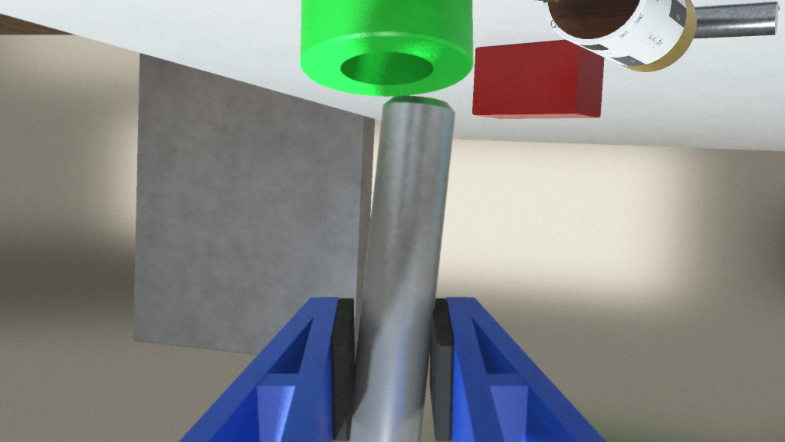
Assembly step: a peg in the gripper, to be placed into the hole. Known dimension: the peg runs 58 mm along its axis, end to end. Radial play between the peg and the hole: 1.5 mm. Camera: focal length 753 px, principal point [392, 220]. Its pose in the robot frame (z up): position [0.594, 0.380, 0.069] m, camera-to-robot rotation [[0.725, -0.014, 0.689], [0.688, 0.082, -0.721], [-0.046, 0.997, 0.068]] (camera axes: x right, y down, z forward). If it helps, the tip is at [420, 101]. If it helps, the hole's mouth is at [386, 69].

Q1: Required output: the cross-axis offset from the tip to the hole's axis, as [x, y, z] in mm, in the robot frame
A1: [-4.7, -2.4, -0.1]
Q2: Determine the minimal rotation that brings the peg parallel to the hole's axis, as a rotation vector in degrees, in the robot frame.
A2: [-11, -2, -1]
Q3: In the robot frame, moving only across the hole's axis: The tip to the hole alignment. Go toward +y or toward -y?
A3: -y
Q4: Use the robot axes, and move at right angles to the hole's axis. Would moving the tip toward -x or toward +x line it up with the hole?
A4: -x
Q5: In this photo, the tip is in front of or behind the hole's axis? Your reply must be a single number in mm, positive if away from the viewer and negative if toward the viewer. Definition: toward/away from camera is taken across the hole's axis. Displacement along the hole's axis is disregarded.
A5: 2
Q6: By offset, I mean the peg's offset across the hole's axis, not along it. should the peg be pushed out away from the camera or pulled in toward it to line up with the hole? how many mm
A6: pulled in toward the camera, 2 mm
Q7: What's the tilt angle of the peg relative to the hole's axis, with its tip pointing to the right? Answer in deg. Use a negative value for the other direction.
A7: 6
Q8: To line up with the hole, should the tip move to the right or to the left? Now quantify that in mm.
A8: Left, 5 mm
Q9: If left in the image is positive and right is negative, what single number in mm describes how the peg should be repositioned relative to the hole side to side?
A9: +5 mm
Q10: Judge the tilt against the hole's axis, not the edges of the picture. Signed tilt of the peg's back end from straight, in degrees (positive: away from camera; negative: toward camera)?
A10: +9°
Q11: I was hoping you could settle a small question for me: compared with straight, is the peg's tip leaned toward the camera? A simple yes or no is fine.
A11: Yes
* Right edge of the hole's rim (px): [433, 69]
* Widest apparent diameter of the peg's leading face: 56 px
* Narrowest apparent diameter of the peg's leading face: 10 px
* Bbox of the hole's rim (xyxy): [340, 51, 433, 85]
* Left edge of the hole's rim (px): [340, 69]
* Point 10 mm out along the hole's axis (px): [386, 133]
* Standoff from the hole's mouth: 5 mm
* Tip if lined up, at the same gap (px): [386, 98]
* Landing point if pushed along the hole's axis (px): [419, 73]
